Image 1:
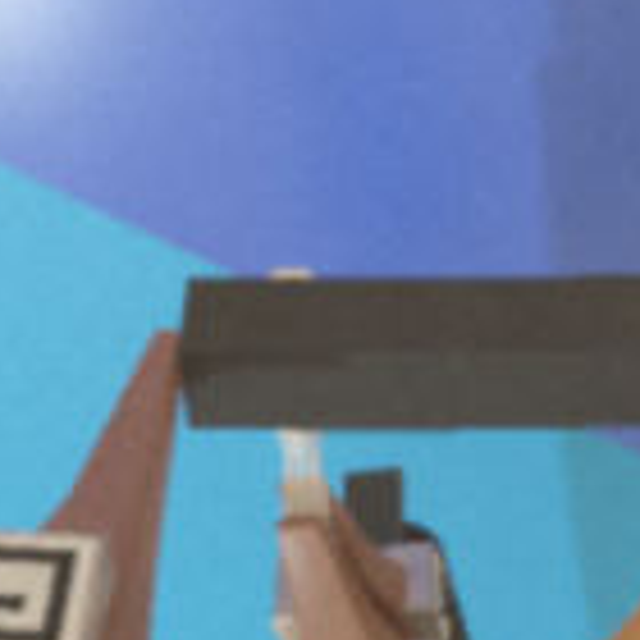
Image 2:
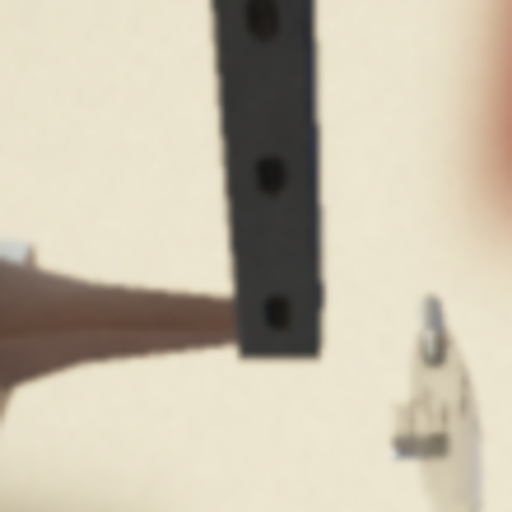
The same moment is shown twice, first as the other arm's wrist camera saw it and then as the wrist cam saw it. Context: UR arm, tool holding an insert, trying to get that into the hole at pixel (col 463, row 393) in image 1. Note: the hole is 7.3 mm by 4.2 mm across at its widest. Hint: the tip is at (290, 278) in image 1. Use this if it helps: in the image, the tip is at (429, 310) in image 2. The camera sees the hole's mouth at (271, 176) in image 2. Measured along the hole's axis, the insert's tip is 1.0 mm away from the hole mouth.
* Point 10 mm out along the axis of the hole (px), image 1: (460, 439)
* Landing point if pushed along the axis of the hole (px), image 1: (290, 273)
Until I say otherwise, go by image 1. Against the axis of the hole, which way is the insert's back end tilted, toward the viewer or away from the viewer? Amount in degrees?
Away, 4°
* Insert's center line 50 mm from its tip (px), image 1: (303, 466)
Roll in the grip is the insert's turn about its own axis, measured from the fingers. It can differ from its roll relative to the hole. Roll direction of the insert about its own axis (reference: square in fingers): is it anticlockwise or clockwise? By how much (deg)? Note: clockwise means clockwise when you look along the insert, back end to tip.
0°
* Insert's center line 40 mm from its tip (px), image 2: (455, 500)
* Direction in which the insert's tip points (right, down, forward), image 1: [0.00, -0.78, -0.63]
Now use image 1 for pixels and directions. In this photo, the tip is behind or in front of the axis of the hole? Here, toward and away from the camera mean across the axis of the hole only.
Behind
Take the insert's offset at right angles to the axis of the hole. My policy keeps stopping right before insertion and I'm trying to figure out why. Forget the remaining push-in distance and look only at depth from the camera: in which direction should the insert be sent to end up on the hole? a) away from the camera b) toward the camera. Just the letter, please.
b
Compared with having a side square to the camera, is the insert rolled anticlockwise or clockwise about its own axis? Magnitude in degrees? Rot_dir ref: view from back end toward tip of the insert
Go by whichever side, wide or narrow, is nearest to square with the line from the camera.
Unclear from this view: probably between 15° clockwise and 14° anticlockwise. A closer look or another angle would help.
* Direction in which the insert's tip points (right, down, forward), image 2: [-0.06, -0.65, 0.76]
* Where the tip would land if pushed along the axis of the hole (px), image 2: (429, 305)
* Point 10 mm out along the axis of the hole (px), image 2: (266, 217)
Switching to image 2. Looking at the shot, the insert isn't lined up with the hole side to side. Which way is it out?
Right
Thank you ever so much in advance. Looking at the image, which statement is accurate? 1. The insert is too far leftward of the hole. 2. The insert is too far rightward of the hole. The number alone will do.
2
